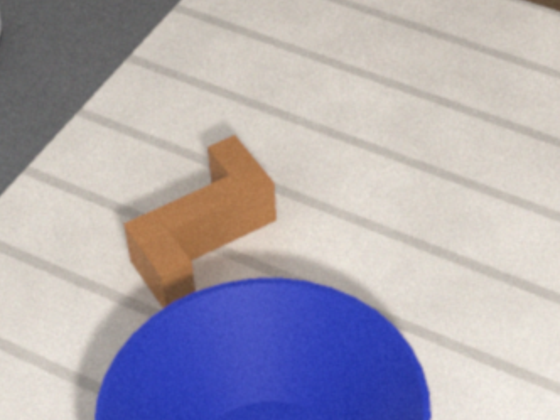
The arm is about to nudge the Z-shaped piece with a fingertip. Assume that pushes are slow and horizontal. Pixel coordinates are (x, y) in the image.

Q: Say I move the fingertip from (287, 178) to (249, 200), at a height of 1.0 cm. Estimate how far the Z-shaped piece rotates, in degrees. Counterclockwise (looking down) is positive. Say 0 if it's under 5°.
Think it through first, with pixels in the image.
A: In the image, it goes mostly left.
The center of mass is at (202, 222). Projected to the push's height, it's at (202, 227).
The push's line passes through the center of mass.
Pushing left, through the center of mass, slides it with almost no turn.
Answer: 0
